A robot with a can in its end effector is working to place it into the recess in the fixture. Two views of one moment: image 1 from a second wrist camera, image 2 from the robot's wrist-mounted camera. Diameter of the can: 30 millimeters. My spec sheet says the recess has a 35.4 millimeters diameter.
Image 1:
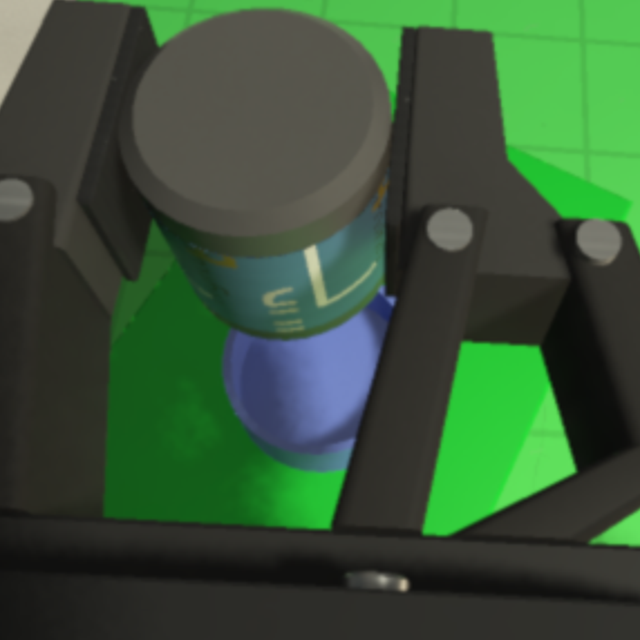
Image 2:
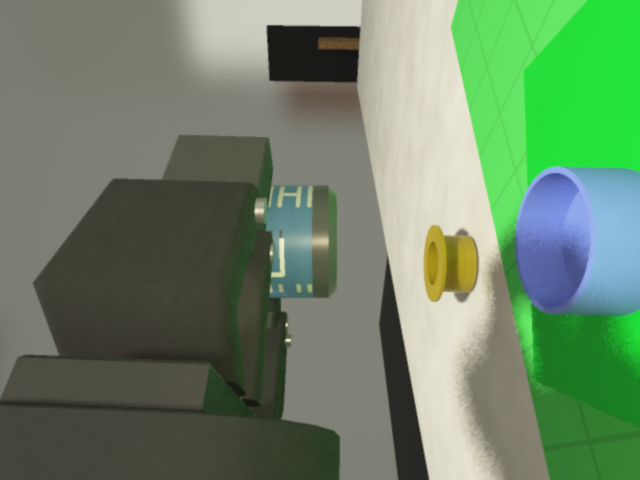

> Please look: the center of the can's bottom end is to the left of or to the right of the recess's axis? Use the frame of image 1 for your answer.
left
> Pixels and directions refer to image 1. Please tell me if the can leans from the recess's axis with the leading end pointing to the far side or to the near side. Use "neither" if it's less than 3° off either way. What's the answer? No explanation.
neither
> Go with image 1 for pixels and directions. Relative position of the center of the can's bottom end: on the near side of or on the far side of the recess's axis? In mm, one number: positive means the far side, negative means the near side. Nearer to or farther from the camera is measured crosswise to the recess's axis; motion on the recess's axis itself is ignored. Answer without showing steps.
-1
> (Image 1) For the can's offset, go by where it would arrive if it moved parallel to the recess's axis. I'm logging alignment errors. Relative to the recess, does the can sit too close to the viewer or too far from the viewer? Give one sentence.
It sits too close to the viewer.
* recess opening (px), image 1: (321, 355)
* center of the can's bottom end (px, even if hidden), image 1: (292, 245)
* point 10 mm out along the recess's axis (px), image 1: (318, 339)
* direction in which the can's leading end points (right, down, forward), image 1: [-0.05, 0.49, 0.87]
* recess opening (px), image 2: (547, 240)
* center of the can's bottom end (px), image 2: (336, 241)
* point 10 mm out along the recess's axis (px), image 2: (509, 239)
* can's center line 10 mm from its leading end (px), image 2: (298, 241)
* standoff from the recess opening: 56 mm
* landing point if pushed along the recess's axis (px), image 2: (548, 246)
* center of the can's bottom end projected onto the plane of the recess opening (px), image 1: (317, 363)
